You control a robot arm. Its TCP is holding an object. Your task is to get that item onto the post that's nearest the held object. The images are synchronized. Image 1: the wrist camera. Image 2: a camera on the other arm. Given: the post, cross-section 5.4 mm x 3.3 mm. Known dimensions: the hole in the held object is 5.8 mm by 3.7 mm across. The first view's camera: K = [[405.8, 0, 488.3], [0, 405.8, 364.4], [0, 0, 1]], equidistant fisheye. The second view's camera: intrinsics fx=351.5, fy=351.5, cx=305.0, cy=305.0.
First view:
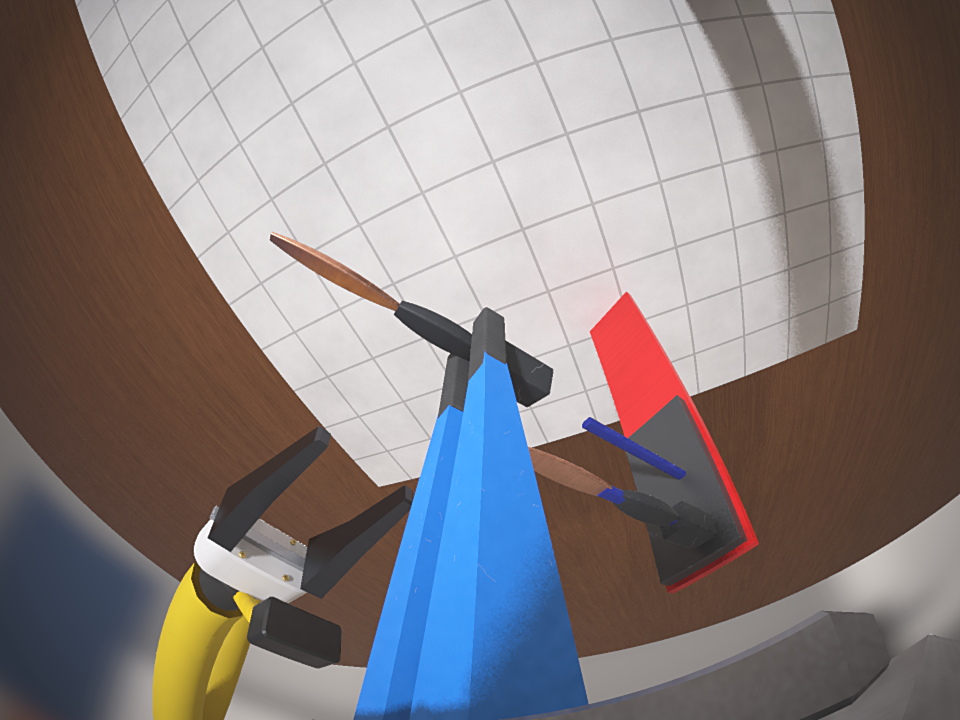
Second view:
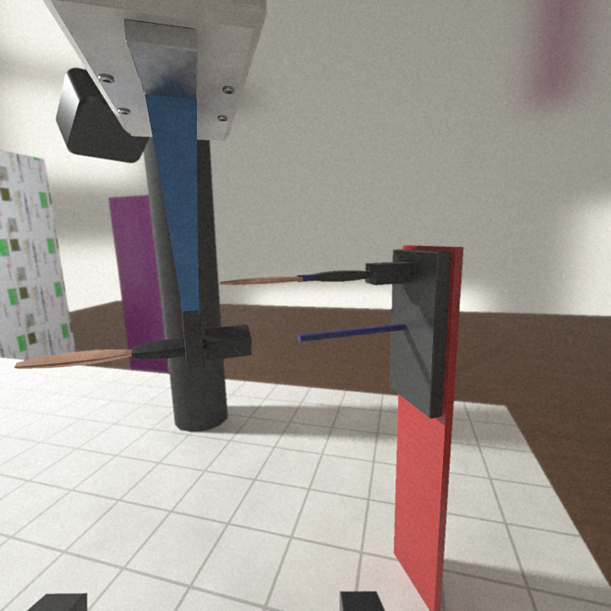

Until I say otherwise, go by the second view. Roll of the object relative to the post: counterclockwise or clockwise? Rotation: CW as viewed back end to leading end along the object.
clockwise
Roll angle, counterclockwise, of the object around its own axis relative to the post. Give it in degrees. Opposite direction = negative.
-21
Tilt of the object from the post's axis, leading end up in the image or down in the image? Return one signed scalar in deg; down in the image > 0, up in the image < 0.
0
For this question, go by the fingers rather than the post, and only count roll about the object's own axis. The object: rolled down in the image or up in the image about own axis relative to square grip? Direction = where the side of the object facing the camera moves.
down
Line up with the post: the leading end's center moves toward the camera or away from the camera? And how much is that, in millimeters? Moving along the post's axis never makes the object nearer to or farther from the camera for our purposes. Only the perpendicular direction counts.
toward, 3 mm
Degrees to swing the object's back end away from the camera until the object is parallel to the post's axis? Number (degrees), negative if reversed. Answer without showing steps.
0
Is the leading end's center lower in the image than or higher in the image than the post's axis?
higher
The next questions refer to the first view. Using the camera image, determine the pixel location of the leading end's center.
(540, 388)
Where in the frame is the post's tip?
(586, 422)
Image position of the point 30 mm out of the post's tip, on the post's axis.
(522, 387)
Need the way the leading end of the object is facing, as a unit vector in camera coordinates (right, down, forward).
[0.83, 0.47, 0.31]
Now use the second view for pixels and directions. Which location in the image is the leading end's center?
(249, 339)
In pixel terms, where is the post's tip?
(299, 338)
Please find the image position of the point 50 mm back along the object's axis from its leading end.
(142, 351)
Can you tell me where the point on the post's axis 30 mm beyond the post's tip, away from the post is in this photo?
(240, 344)
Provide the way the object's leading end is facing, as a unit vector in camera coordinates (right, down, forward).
[0.96, -0.08, 0.28]
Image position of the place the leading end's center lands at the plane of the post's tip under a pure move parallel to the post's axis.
(297, 334)
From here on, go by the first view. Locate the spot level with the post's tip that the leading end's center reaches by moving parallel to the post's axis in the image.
(593, 418)
